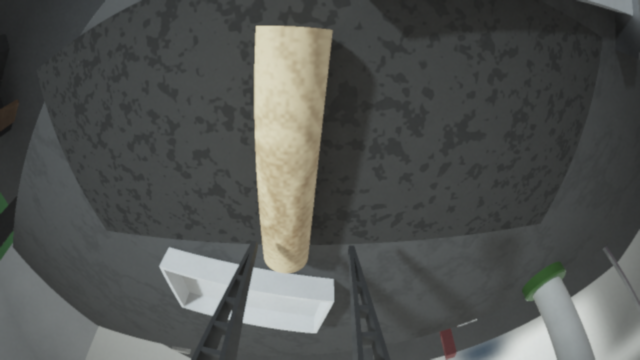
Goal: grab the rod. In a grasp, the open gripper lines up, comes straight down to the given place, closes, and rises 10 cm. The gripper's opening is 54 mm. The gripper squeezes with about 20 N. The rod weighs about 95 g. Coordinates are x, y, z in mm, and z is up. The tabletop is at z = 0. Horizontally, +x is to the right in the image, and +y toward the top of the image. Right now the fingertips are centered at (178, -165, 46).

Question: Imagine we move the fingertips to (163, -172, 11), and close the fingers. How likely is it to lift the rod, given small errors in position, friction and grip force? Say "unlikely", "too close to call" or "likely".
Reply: likely
